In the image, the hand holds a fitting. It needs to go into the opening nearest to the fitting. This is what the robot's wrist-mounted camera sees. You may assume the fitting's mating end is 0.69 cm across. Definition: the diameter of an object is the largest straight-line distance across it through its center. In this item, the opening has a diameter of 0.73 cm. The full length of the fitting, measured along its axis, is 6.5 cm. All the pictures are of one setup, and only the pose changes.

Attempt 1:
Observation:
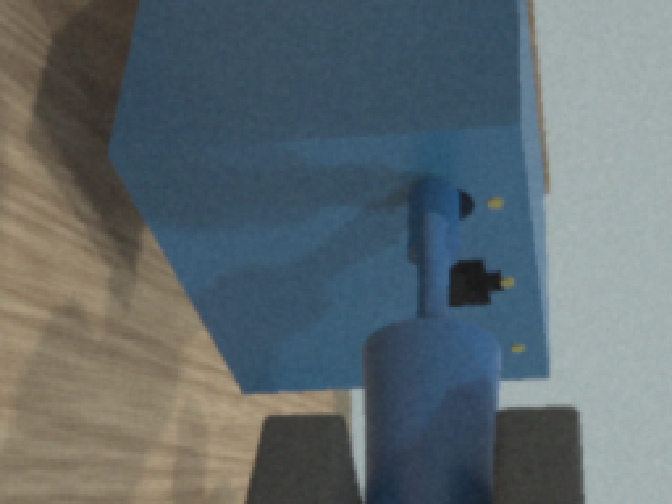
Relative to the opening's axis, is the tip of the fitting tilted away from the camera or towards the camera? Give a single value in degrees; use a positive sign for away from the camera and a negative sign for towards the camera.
-2
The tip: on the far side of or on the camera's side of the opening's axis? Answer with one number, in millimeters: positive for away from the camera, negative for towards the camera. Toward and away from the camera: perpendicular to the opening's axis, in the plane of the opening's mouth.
-3.3
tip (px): (434, 192)

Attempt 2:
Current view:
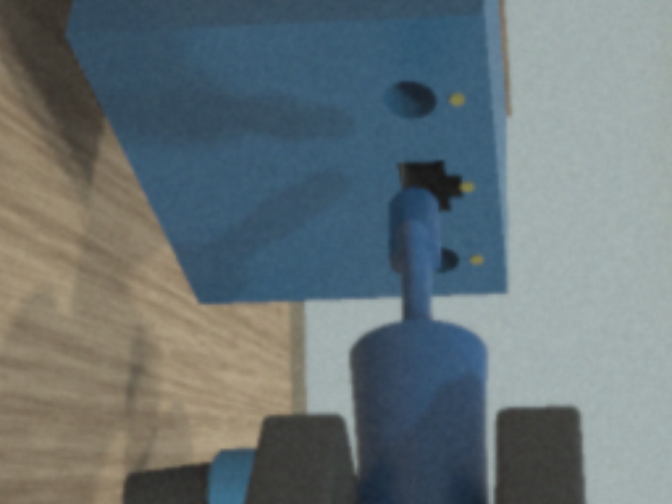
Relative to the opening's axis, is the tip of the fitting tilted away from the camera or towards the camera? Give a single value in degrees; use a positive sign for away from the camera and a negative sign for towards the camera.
1
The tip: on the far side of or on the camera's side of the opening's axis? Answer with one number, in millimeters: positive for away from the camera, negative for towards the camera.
5.7
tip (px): (413, 202)

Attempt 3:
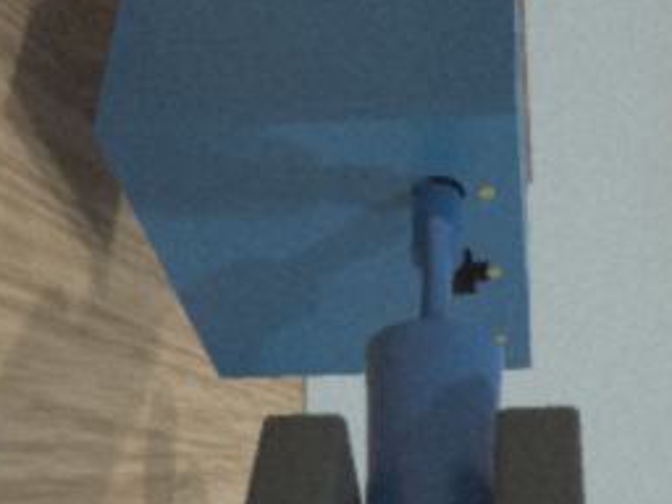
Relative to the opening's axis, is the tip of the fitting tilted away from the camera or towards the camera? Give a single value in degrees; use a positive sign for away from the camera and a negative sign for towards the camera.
0
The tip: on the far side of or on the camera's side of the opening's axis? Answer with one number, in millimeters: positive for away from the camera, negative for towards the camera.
0.0
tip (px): (438, 198)
